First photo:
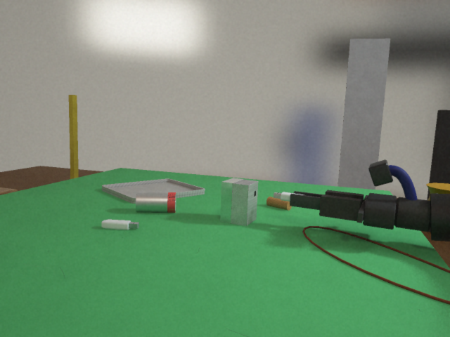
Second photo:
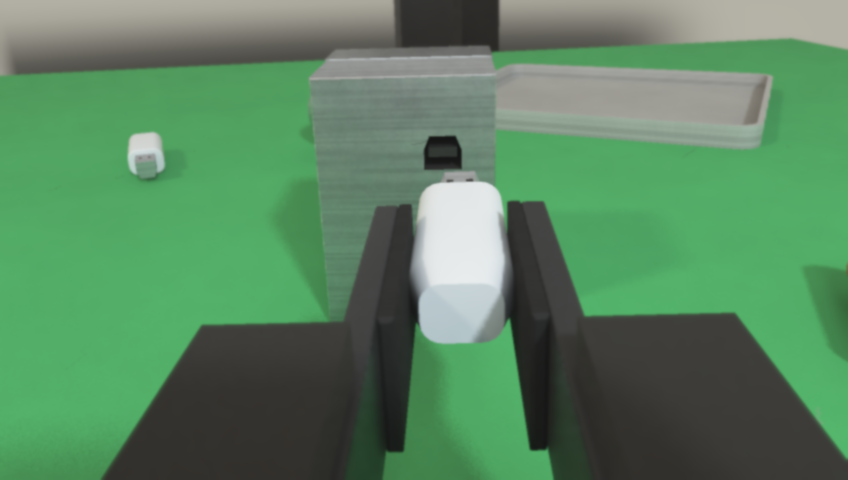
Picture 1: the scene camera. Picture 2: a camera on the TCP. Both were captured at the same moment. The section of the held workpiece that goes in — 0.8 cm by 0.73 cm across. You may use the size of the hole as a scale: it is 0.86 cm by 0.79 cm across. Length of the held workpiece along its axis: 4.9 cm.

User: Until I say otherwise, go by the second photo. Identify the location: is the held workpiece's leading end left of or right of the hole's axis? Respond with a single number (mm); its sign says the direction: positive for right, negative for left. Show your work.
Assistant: Leading end at (460, 189), hole at (442, 152)
Gap along the axis ≈ 29.1 mm
Pushed straight in, it lands at (458, 148)
Its miss has a component of 16.1 px right
Scale that way ≈ 4.44 px/mm
Offset = 16.1 / 4.44 = 3.6 mm
Answer: +3.6
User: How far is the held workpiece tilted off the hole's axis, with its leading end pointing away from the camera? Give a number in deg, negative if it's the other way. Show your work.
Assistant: If it were straight, the held workpiece would be seen about 18° from end-on
It's seen about 19° from end-on
Its tail end leans 19 - 18 = 1° farther from the camera, so its leading end points closer to the camera
Answer: -1
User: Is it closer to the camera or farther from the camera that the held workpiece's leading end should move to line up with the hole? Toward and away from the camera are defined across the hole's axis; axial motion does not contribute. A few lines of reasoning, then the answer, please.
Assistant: The second photo: leading end at (460, 189), hole at (442, 152)
The first photo: leading end at (274, 194), hole at (255, 193)
Let g be the gap along the axis, d the offset away from the second photo's camera, and s the offset to the right in the second photo
s ≈ 3.6 mm
In the second photo it looks 6.7 mm out along the axis: 0.27 g + 0.96 d - 0.04 s = 6.7
In the first photo it looks 28.6 mm out along the axis: 0.94 g + 0.07 d + 0.33 s = 28.6
Solving: g = 29.2 mm, d = -1.1 mm
Answer: Farther
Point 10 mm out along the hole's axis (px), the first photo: (261, 194)
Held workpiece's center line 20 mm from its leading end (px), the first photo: (287, 196)
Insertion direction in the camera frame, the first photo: [-0.91, -0.10, 0.40]
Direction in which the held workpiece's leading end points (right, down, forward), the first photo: [-0.91, -0.11, 0.41]
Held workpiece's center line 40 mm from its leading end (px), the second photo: (461, 283)
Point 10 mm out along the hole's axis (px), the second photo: (442, 165)
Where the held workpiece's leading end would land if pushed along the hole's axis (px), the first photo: (255, 192)
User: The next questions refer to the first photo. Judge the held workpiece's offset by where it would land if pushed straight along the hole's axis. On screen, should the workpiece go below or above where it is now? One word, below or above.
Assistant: below
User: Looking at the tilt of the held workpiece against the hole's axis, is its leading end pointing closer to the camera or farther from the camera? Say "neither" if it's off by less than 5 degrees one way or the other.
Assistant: neither
